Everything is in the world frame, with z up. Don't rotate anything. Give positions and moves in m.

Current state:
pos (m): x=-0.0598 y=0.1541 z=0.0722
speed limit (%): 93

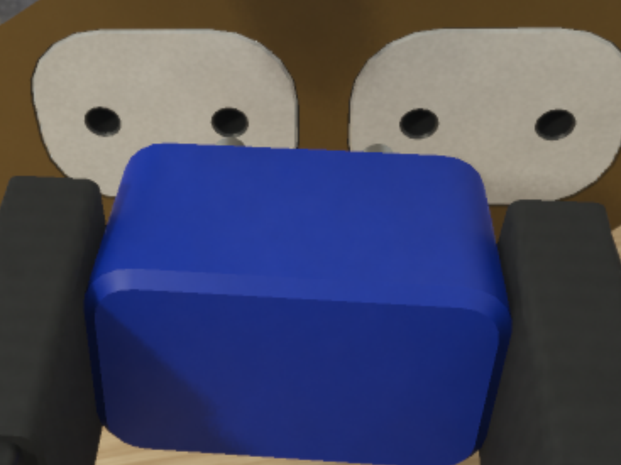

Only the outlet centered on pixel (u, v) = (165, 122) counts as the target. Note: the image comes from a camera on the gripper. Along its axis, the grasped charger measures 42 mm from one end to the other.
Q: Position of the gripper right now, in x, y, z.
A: x=-0.0598 y=0.1541 z=0.0722

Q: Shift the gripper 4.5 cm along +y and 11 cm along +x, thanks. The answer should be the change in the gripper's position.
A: x=0.1100 y=0.0450 z=0.0000
